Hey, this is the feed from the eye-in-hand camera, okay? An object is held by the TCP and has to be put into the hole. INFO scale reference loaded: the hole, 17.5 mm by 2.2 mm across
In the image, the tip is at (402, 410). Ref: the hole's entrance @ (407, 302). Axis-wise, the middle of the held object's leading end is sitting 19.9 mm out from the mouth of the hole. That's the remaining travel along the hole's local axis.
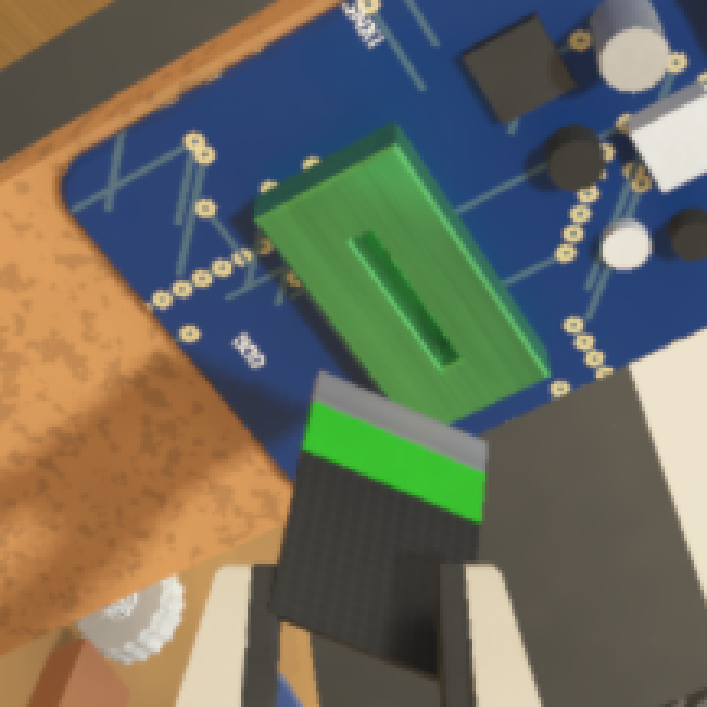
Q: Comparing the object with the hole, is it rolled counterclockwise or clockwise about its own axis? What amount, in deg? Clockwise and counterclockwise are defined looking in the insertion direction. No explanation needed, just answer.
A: 34° counterclockwise

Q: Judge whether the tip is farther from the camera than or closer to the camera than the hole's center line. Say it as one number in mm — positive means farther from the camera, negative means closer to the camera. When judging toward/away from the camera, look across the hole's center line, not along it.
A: -1.9

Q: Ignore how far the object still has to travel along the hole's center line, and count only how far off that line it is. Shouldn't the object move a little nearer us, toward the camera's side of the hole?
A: No

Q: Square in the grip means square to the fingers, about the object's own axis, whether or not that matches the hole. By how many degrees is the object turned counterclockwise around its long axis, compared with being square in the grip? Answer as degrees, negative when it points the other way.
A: -25

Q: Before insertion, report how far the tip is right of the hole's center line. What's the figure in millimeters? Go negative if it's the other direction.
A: -0.8

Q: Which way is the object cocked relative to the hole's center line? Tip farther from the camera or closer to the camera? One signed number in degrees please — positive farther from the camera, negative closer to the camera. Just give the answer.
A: -3

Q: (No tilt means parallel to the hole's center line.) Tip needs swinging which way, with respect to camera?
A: Away from the camera.

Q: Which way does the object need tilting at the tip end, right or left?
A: Left

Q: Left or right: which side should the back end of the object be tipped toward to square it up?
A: Right

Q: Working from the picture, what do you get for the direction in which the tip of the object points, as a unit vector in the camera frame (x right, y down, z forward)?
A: [0.12, -0.64, 0.76]

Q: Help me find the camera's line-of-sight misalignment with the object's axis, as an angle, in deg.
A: 41

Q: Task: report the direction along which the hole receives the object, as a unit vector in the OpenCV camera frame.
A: [0.00, -0.60, 0.80]

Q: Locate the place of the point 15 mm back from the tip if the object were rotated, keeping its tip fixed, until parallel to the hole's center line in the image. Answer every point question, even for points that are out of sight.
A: (406, 523)

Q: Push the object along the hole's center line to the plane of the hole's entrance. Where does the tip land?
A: (398, 286)

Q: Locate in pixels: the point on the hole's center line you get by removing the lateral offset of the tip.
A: (412, 427)

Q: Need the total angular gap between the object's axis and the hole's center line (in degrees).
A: 8
